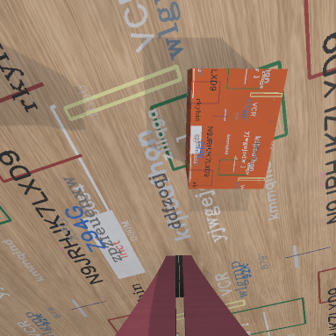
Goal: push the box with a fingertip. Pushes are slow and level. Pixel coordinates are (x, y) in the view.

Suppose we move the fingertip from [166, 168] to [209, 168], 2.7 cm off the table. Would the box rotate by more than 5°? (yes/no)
yes
